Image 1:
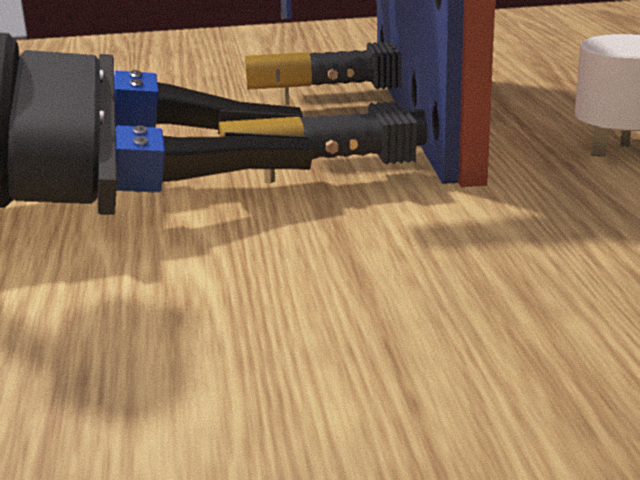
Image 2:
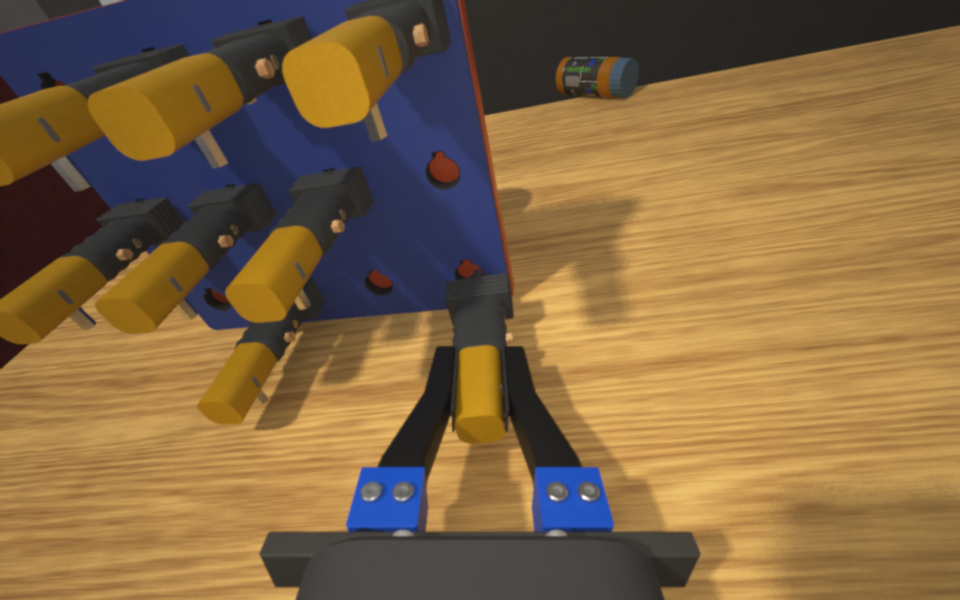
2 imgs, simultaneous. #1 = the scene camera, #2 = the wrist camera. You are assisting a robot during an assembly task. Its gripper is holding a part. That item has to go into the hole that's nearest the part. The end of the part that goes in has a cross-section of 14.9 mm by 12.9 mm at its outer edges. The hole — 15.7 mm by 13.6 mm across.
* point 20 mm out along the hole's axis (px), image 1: [388, 126]
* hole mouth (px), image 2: [469, 275]
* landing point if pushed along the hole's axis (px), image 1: [438, 128]
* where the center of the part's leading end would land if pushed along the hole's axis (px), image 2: [480, 274]
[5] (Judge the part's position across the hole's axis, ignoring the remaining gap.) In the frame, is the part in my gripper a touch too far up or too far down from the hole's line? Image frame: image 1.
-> down
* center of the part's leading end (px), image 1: [423, 129]
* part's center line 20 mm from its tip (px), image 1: [376, 133]
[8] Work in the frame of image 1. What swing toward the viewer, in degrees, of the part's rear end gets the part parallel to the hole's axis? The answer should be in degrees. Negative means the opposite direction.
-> -5
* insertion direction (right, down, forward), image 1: [0.99, -0.07, 0.08]
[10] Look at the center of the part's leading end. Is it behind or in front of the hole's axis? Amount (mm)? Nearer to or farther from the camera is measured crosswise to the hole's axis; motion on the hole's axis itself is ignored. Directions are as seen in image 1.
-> 5.4 mm in front
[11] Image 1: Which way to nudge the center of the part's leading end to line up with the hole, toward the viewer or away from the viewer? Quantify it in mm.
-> 5.4 mm away
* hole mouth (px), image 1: [435, 123]
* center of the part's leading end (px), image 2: [479, 282]
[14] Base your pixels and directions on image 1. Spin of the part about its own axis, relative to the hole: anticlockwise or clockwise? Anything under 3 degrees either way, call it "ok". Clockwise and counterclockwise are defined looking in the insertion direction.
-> ok
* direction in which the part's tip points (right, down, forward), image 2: [0.00, -0.63, 0.78]
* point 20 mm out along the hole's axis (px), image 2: [465, 301]
